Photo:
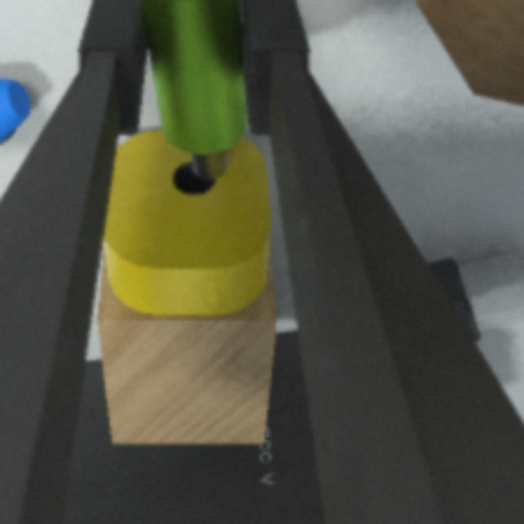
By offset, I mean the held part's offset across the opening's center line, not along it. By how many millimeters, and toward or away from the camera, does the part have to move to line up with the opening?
2.1 mm toward the camera.

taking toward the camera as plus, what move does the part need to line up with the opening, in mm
+2.1 mm

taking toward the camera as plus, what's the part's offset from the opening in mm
-2.1 mm

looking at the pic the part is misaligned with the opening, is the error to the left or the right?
to the right

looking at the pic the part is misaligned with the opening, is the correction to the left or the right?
to the left

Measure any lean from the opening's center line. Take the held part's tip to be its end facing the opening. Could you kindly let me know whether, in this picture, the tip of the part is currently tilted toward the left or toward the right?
The tip is tilted toward the right.
